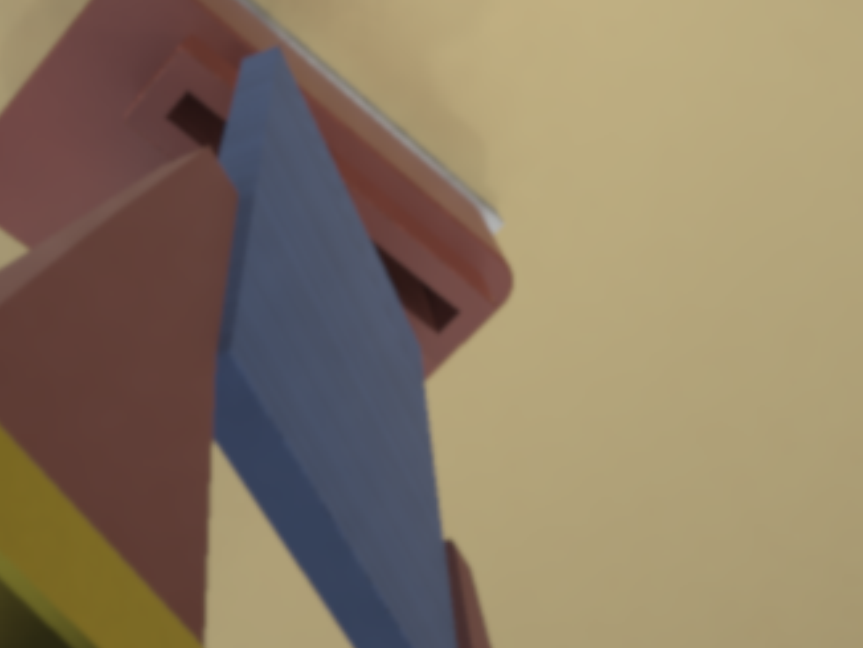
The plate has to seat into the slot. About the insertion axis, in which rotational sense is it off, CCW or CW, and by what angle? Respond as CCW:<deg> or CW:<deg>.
CW:25.9
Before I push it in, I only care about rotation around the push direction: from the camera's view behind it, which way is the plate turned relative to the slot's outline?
Clockwise
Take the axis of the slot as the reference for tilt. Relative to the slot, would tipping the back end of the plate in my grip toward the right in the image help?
Yes
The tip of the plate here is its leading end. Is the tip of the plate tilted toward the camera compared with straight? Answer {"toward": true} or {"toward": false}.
{"toward": true}
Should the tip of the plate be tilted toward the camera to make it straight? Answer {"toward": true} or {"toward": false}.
{"toward": false}
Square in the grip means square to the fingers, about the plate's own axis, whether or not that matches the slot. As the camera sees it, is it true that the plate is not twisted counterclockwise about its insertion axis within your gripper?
Yes
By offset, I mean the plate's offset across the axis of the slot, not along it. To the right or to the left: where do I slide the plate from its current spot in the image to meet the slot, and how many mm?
To the left, 3.7 mm
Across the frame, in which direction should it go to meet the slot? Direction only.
left
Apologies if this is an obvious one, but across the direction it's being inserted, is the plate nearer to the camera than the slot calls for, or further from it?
nearer
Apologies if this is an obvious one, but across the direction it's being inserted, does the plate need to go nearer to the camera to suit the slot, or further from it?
further
